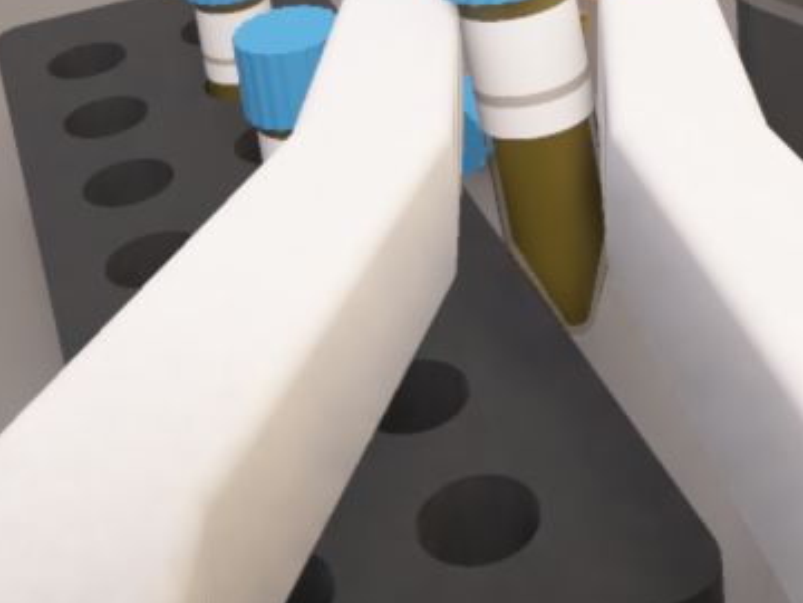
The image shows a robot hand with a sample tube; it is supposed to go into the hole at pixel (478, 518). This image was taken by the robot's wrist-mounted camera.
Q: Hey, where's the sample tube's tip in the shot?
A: (578, 327)
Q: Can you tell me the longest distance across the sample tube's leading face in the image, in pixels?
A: 28
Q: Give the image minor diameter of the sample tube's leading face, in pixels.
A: 15
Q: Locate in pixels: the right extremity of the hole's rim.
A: (541, 509)
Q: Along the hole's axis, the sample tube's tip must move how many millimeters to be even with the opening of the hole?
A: 15 mm
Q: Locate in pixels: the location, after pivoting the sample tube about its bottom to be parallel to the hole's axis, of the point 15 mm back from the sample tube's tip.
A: (563, 171)
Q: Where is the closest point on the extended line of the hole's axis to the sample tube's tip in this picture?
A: (459, 372)
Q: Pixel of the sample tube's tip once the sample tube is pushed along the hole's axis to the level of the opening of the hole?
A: (593, 470)
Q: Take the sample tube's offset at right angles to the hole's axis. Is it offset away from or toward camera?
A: Away
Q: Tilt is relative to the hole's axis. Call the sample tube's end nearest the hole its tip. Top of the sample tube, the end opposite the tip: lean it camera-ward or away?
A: Camera-ward
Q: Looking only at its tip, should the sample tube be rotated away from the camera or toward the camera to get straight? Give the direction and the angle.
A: Away from the camera, 6°
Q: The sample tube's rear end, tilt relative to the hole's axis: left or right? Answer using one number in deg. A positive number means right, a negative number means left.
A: -4
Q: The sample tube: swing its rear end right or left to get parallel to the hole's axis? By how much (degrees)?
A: 4° right
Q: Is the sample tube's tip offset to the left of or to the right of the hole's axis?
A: right
